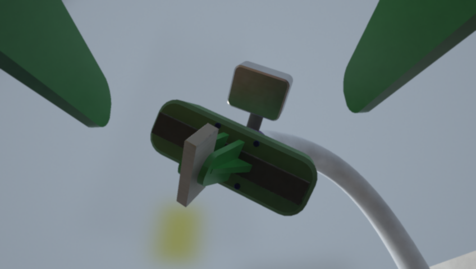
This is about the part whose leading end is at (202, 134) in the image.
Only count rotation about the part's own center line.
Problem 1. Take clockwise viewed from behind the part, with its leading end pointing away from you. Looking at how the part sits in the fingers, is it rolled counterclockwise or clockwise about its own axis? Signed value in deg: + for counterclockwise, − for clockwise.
5.9
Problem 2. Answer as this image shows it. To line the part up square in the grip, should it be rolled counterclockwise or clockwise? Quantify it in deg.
counterclockwise, 5.9°
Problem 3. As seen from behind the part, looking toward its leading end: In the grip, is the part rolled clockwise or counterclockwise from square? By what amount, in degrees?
counterclockwise, 5.9°
